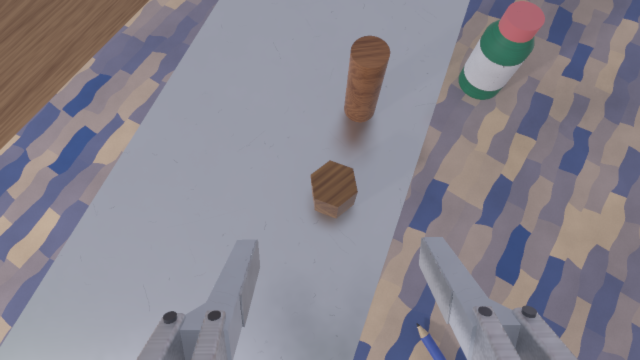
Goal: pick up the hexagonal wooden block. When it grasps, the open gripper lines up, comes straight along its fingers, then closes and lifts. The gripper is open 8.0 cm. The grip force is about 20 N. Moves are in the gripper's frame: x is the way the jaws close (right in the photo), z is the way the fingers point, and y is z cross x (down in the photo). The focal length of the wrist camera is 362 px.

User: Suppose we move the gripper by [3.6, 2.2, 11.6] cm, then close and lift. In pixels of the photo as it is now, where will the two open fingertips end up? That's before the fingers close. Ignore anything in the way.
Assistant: [326, 200] and [424, 199]

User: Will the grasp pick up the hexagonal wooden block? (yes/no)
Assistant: no
